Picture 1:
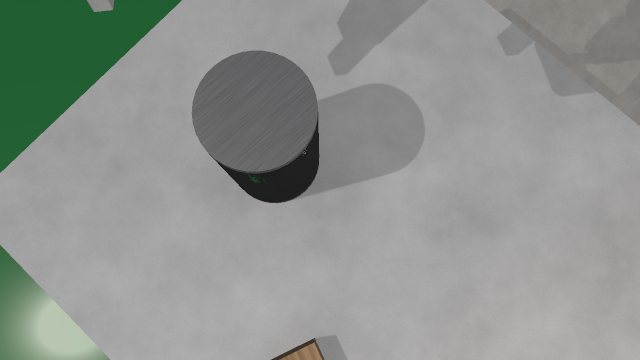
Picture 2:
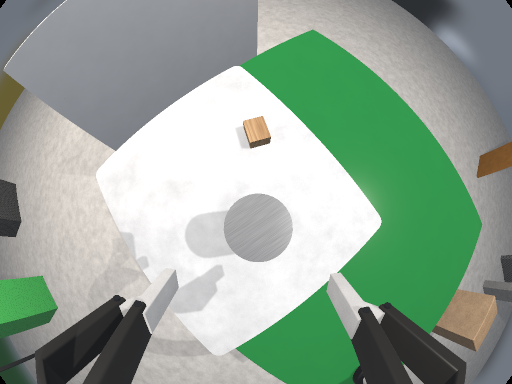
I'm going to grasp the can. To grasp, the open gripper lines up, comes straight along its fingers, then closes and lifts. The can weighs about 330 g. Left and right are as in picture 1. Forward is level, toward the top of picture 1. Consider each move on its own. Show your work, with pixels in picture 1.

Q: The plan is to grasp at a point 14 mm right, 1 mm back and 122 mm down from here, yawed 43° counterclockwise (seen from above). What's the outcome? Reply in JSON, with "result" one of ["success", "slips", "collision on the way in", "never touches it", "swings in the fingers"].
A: Open fingertips: (234, 145) and (340, 27)
Their height above the table: 52 mm
Way in: a finger hits the can at (199, 105).
Answer: {"result": "collision on the way in"}

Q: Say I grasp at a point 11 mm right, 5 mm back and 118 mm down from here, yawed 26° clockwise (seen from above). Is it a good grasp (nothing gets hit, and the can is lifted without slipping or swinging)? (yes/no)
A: Open fingertips: (207, 63) and (362, 115)
Their height above the table: 56 mm
Way in: clear.
The fingers overlap it by 11 mm from their tips.
They meet a corner or a slope.
That's too steep for friction to hold.
Answer: no
